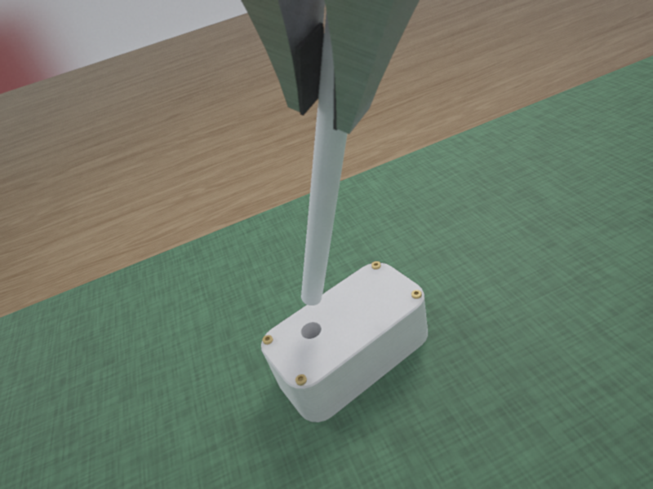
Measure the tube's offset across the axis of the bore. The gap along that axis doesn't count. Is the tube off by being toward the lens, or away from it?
Away from the lens, 4.8 mm.
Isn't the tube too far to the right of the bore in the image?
Yes
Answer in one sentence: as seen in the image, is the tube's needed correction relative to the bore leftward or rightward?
Its needed correction is leftward.
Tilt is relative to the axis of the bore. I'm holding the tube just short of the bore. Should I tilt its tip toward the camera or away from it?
Toward the camera.
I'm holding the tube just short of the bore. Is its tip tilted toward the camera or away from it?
Away from the camera.
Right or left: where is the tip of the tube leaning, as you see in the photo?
left
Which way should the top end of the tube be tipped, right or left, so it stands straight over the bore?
It should be tipped left.
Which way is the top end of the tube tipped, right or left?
It's tipped right.
